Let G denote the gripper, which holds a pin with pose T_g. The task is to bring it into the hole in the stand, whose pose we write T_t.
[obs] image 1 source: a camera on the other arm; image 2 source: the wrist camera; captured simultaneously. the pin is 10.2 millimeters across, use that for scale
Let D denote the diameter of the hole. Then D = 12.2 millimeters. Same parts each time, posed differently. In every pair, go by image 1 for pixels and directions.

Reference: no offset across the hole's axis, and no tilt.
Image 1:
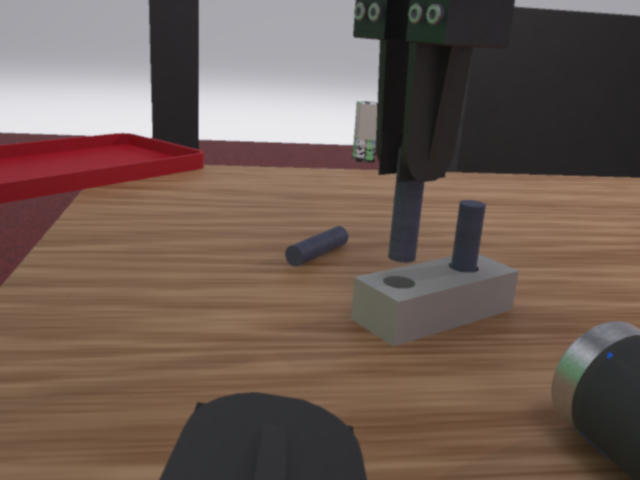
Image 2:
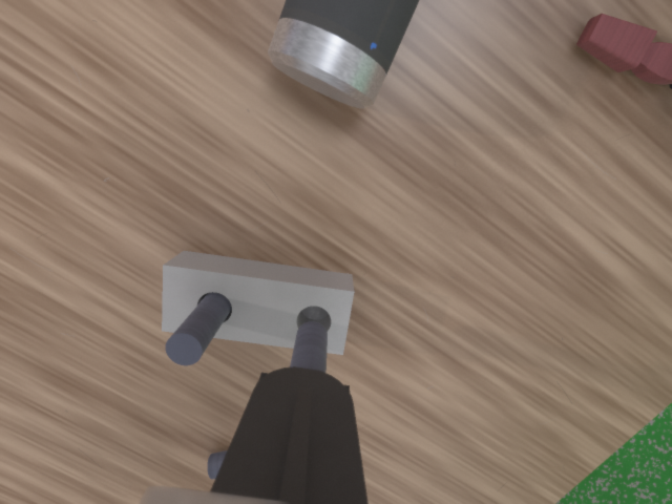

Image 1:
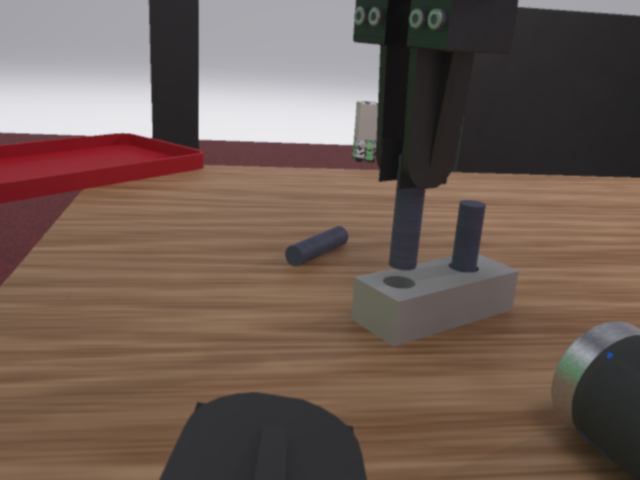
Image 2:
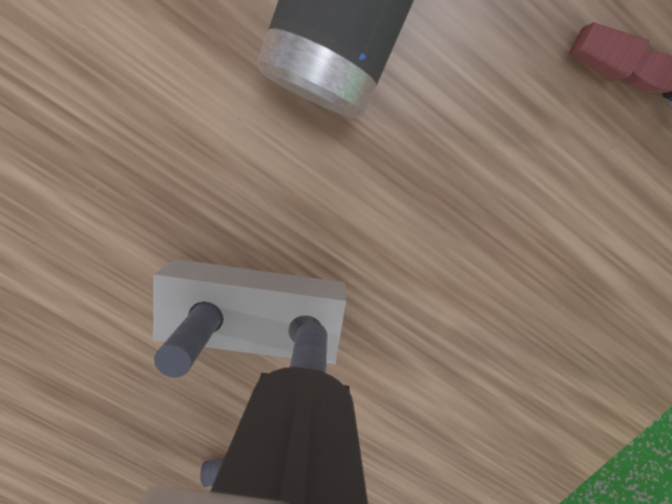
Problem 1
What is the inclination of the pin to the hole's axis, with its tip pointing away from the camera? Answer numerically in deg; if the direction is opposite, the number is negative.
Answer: 0
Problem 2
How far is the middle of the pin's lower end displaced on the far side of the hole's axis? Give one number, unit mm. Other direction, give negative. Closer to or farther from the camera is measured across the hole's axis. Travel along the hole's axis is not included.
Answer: -3.9
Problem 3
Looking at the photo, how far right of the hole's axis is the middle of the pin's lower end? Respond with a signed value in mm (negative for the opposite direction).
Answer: 0.5
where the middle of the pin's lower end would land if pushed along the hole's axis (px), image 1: (400, 286)
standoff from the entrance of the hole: 8.3 mm

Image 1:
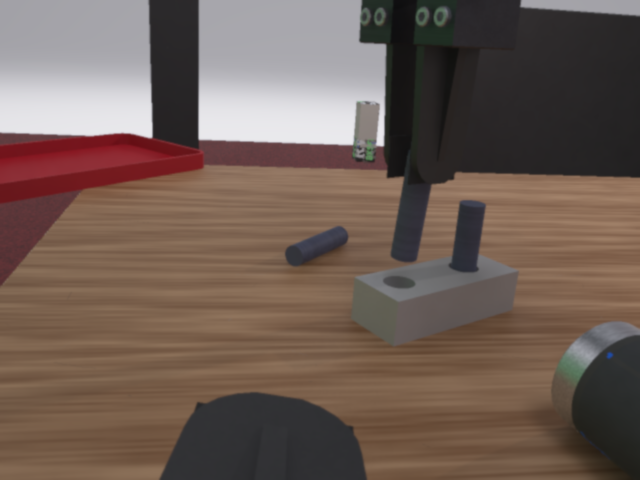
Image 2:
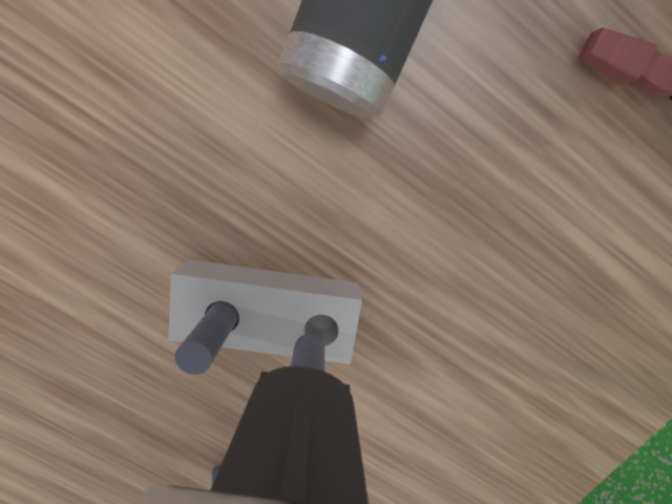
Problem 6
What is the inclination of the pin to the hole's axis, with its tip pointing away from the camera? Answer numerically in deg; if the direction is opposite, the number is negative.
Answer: 5
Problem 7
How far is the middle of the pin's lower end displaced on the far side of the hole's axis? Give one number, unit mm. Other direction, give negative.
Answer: 4.1
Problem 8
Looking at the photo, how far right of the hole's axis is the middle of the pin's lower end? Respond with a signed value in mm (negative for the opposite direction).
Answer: 0.6
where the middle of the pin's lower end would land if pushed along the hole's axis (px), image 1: (401, 278)
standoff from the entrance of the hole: 8.9 mm

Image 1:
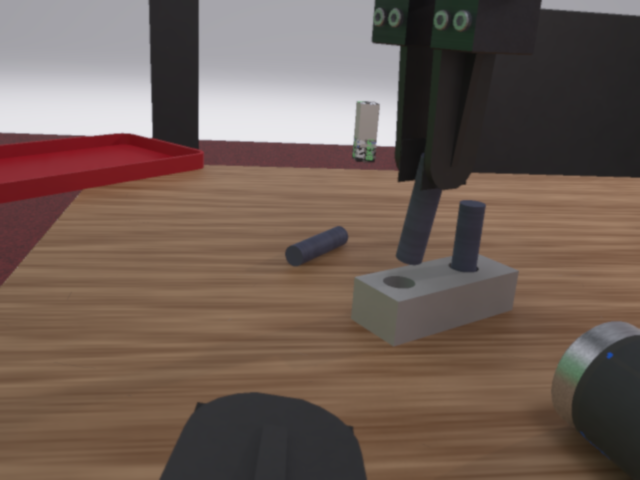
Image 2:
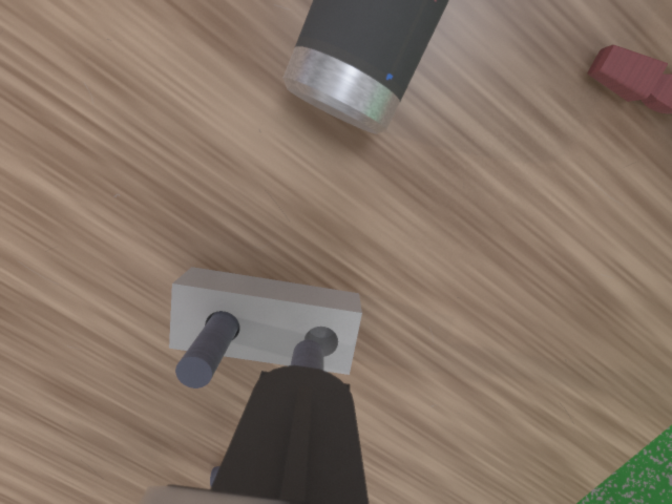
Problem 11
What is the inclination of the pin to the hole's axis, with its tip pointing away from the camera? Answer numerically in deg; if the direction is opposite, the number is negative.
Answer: 8
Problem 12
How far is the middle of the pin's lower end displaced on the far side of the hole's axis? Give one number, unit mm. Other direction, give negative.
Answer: 2.9
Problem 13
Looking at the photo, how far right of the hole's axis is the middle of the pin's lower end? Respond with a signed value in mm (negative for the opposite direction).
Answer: 2.6
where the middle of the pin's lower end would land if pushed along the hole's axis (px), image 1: (406, 280)
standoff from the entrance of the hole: 8.9 mm

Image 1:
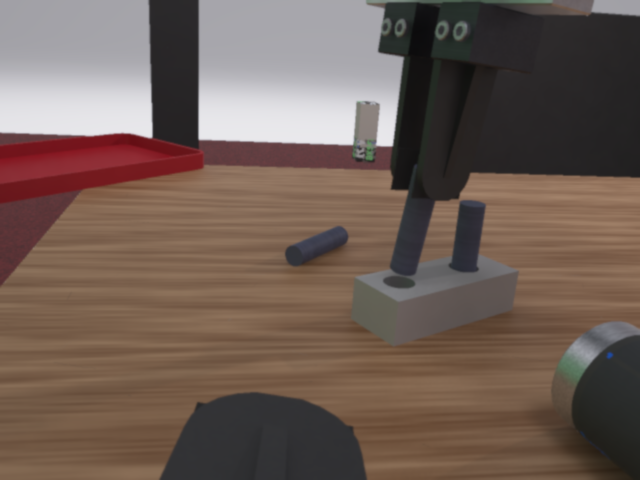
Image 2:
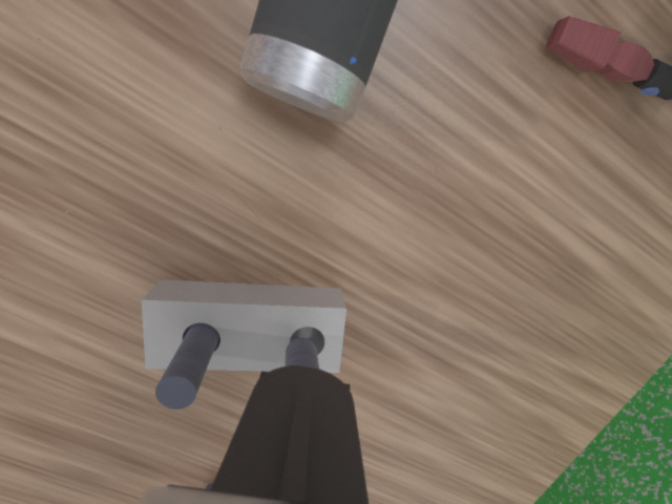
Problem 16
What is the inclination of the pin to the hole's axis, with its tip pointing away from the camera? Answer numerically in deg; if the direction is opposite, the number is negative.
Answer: 7
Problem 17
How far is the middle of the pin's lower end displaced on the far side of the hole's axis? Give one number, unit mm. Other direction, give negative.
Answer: 2.1
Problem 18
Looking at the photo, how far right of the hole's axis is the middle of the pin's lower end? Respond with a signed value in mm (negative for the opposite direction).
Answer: 0.9
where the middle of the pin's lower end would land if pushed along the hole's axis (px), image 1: (401, 280)
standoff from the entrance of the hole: 4.6 mm
